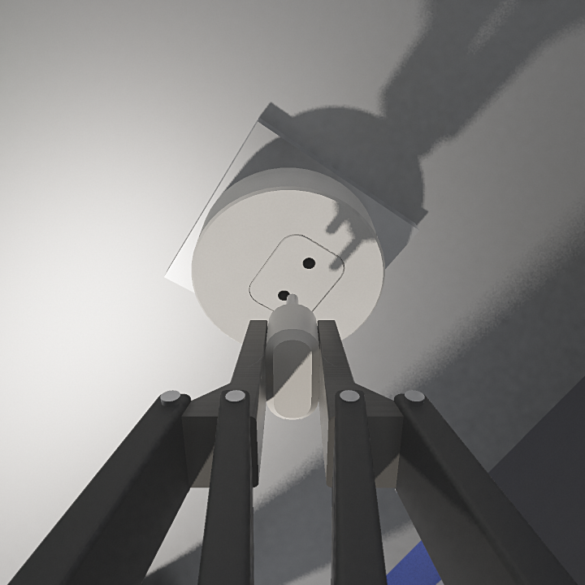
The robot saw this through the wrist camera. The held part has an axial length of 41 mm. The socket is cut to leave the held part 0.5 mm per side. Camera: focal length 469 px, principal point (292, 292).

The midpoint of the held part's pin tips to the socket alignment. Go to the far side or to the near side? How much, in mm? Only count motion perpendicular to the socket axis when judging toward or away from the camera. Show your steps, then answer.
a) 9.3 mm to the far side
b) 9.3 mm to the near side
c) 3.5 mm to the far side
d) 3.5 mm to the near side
Tip at (292, 321), socket at (296, 279)
Gap along the axis ≈ 25.3 mm
Pushed straight in, it lands at (291, 287)
Its miss has a component of 7.1 px to the far side
Scale that way ≈ 2.01 px/mm
Offset = 7.1 / 2.01 = 3.5 mm
Answer: d
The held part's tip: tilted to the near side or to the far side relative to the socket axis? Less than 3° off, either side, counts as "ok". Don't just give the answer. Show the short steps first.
Tip at (292, 321)
30 mm back along its center line: (292, 361)
If it were straight, that would be at (293, 374)
The difference has a component of 12.3 px to the near side
At about 2.33 px/mm, that's 12.3 / 2.33 = 5.3 mm
Its rear end leans asin(5.3 / 30) = 10° that way, so its tip points to the far side
Answer: far side
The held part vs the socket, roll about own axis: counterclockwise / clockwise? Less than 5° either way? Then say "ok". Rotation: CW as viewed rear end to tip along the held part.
counterclockwise
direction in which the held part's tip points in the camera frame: [0.00, -0.38, 0.93]
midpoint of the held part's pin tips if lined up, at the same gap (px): (297, 313)
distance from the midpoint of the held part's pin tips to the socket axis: 4.0 mm
